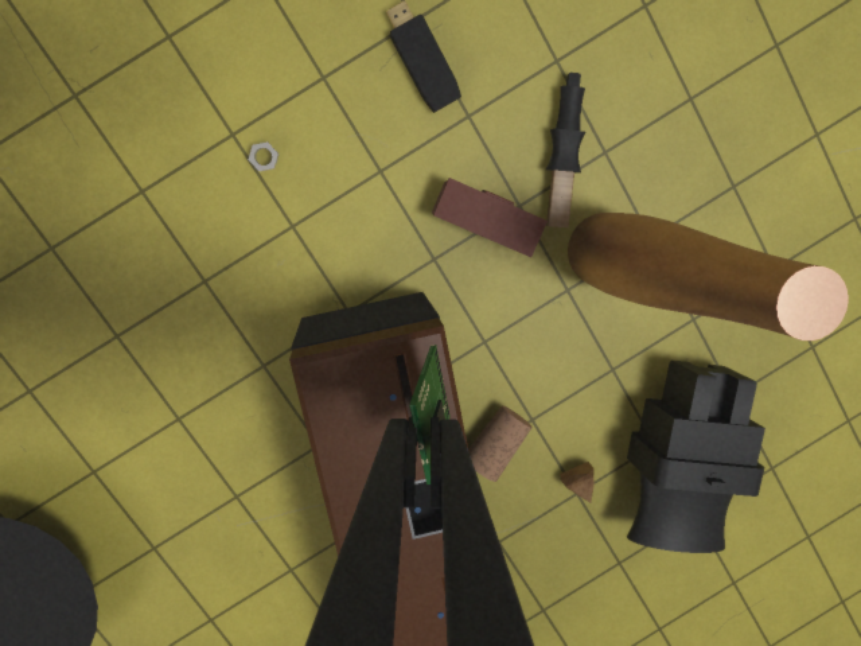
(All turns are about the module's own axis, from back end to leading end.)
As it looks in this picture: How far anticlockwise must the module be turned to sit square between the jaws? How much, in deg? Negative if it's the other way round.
-11
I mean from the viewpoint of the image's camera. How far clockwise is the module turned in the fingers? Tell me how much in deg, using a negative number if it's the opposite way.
-11
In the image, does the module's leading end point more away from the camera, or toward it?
Away
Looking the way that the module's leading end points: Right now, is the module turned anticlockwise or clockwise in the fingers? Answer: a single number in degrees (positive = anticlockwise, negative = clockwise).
11
